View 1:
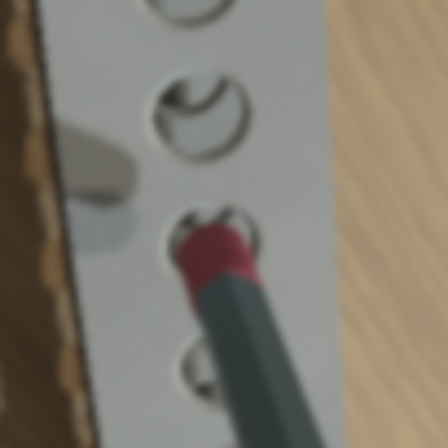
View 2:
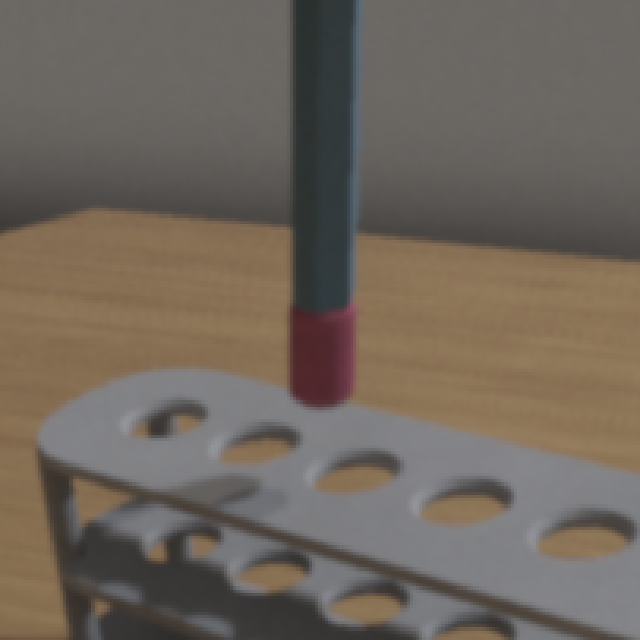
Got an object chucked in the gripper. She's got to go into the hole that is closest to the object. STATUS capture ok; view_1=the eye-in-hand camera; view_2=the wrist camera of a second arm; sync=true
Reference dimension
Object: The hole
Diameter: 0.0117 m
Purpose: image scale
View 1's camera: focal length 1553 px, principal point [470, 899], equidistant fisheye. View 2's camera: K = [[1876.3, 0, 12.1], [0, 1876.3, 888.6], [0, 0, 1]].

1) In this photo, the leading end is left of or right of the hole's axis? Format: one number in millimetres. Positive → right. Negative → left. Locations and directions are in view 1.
0.0

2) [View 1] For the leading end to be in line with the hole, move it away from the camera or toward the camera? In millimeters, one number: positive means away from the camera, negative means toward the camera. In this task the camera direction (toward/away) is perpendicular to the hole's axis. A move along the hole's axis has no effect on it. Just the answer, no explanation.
+4.1

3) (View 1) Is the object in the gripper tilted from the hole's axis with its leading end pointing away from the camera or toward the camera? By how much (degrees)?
toward, 5°

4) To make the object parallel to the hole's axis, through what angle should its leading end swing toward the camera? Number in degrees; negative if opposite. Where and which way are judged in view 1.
-5
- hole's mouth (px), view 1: [210, 247]
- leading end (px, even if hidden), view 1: [211, 250]
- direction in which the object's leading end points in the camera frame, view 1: [-0.28, -0.76, 0.58]
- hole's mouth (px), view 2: [353, 470]
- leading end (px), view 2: [322, 397]
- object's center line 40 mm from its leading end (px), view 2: [325, 102]
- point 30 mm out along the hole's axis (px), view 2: [338, 263]
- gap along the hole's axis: 10.6 mm
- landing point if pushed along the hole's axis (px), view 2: [327, 467]
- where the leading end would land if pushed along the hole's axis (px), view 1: [201, 221]

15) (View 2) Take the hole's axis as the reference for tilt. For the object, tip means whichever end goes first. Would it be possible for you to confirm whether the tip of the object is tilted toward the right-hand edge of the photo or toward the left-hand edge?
It is tilted toward the left-hand edge.
